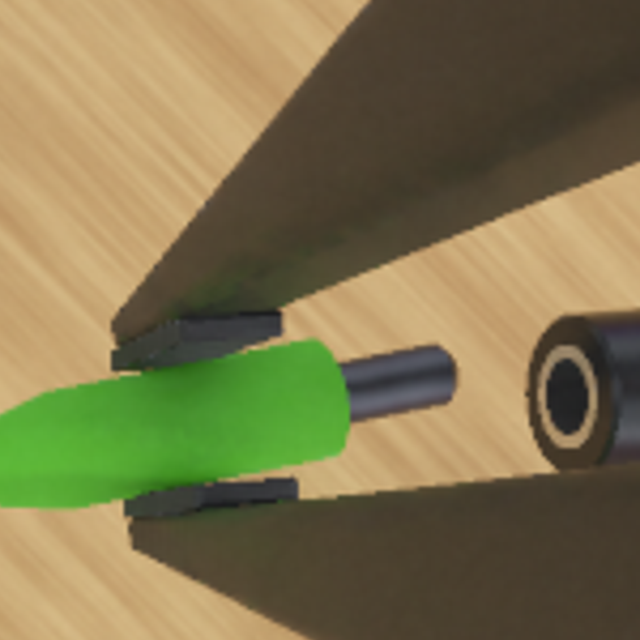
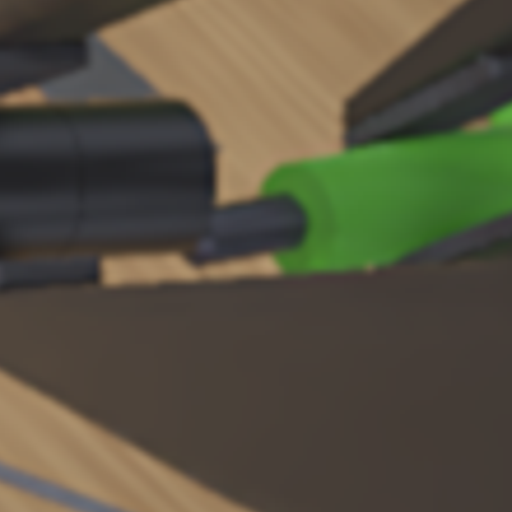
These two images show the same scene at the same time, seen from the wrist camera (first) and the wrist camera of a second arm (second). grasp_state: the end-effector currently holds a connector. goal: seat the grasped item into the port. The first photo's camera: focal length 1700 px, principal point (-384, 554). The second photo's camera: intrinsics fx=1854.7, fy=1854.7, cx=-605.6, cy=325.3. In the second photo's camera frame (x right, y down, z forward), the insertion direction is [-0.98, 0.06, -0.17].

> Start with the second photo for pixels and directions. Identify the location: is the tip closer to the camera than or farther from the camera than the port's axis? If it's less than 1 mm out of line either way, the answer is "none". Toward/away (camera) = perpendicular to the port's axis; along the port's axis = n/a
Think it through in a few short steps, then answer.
The second photo: tip at (185, 240), port at (174, 176)
The first photo: tip at (447, 372), port at (567, 396)
Let g be the gap along the axis, d the offset away from the second photo's camera, and s the offset downward in the second photo
s ≈ 5.5 mm
In the second photo it looks 0.8 mm out along the axis: 0.84 g - 0.54 d + 0.01 s = 0.8
In the first photo it looks 8.8 mm out along the axis: 0.87 g + 0.46 d + 0.16 s = 8.8
Solving: g = 5.4 mm, d = 7.0 mm
Answer: farther
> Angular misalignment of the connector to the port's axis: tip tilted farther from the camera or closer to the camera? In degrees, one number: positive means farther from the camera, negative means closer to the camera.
-2
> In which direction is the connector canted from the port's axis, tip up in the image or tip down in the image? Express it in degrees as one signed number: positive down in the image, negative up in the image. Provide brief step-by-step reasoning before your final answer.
Tip at (185, 240)
30 mm back along its center line: (477, 186)
If it were straight, that would be at (488, 224)
The difference has a component of 37.7 px up in the image
At about 11.06 px/mm, that's 37.7 / 11.06 = 3.4 mm
Its tail end leans asin(3.4 / 30) = 7° that way, so its tip points down in the image
Answer: +7
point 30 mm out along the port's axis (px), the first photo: (196, 426)
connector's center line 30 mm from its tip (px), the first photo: (103, 441)
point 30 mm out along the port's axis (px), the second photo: (493, 161)
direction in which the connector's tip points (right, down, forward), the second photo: [-0.97, 0.17, -0.19]
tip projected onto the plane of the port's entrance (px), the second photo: (128, 243)
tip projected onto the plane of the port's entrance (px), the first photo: (510, 367)
